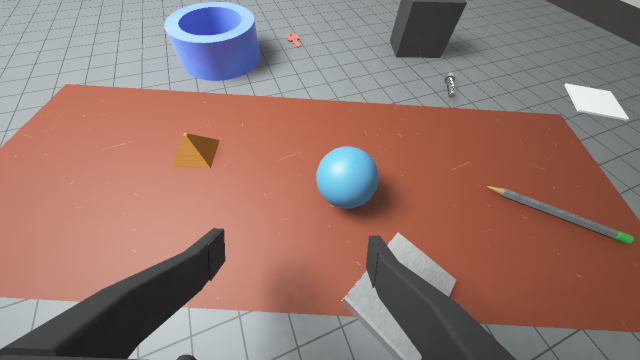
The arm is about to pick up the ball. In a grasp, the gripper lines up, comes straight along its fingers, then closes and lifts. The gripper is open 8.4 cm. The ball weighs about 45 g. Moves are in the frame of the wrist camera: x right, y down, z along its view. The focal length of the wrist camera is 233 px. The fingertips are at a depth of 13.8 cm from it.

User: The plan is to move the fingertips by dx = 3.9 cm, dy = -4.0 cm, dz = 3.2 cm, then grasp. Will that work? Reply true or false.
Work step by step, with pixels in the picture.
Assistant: Open fingertips: (296, 177) and (411, 183)
Their height above the table: 4.9 cm
Way in: clear.
Between the pads: nothing. They close 0.3 cm short of it.
Answer: false

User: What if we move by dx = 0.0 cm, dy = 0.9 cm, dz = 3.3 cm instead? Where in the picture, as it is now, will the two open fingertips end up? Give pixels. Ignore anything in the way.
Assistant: (243, 244) and (358, 249)

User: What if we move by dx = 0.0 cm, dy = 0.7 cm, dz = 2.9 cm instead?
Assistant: (241, 244) and (359, 249)

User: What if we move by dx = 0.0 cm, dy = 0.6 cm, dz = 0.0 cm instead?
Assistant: (224, 255) and (367, 261)

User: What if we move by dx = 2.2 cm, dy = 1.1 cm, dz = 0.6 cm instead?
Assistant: (264, 259) and (400, 265)
